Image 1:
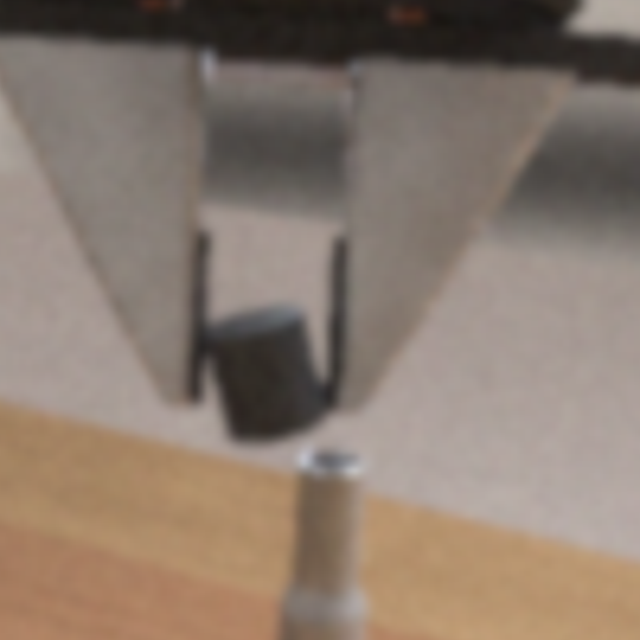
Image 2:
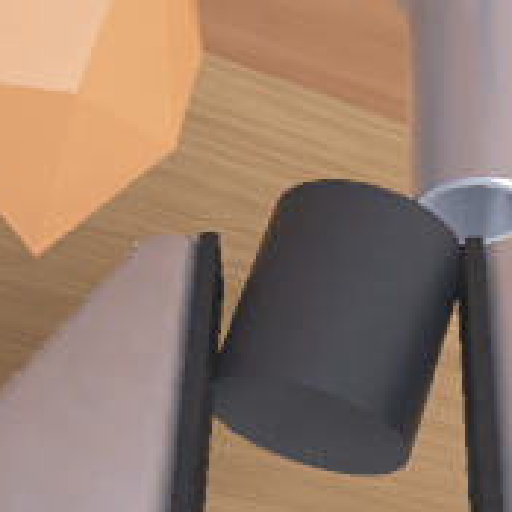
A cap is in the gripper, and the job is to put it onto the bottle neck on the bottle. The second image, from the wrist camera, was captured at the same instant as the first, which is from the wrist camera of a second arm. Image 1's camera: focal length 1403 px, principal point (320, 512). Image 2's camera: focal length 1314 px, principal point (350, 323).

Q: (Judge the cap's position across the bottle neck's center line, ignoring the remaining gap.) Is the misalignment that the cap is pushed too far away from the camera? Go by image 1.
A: Yes
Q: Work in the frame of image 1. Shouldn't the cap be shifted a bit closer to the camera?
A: Yes
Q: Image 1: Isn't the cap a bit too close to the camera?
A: No
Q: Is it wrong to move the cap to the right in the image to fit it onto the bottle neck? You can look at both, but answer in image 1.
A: No
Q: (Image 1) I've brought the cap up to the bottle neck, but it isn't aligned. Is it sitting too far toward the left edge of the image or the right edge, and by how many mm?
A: The left edge, 8 mm
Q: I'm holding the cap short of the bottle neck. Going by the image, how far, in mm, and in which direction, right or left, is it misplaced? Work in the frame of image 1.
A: 8 mm, left
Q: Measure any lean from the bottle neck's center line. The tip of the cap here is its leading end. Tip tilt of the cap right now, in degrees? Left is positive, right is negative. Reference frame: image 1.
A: -16°
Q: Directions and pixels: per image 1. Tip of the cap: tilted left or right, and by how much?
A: Right by 16°
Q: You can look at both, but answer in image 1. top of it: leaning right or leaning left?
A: left
